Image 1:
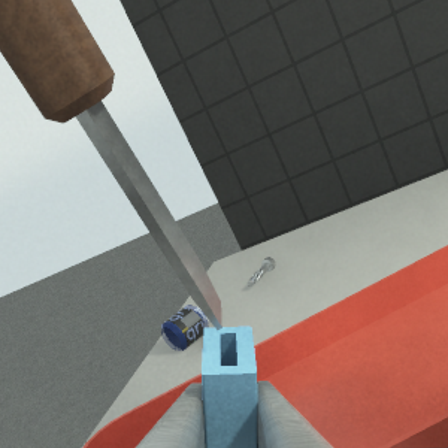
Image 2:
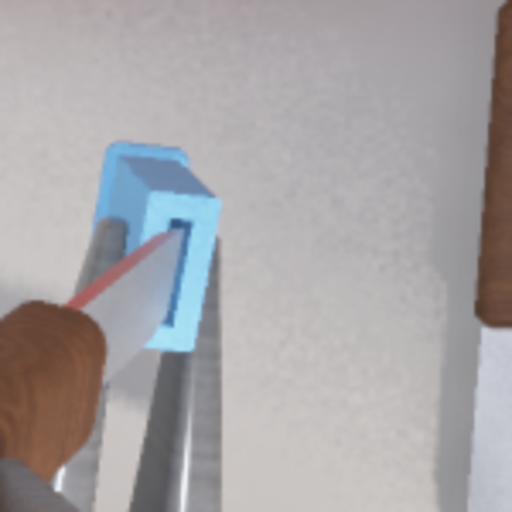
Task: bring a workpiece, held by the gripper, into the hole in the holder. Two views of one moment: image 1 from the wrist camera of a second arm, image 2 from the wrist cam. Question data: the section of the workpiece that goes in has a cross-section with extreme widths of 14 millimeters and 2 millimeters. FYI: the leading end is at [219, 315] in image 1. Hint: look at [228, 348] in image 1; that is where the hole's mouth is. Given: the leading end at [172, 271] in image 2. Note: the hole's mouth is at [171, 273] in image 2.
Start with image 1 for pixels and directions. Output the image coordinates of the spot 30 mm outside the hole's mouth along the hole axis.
[223, 191]
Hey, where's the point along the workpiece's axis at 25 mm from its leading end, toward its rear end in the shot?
[148, 203]
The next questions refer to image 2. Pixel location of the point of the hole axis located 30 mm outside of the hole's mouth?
[221, 339]
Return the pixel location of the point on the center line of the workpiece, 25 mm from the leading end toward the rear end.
[110, 324]
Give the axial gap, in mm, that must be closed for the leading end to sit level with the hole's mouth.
6.2 mm
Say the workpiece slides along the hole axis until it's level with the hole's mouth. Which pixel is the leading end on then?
[163, 259]
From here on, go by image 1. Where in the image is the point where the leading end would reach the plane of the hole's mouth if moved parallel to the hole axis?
[220, 345]
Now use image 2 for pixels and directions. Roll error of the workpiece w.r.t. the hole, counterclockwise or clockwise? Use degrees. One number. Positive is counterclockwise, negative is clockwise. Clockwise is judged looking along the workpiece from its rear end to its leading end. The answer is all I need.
-0.4
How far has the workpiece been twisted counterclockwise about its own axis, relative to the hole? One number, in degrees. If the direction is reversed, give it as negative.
-0.4
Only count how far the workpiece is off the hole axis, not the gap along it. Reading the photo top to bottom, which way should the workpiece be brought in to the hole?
Toward the bottom
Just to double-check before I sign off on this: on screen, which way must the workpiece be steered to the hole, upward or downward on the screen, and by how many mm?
Downward, 1.9 mm
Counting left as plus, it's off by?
1.3 mm
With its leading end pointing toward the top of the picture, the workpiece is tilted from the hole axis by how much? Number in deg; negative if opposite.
1.3
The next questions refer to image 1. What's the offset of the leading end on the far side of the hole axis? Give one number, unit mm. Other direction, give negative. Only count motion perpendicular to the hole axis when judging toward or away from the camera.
1.8
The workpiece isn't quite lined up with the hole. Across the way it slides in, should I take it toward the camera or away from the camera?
toward
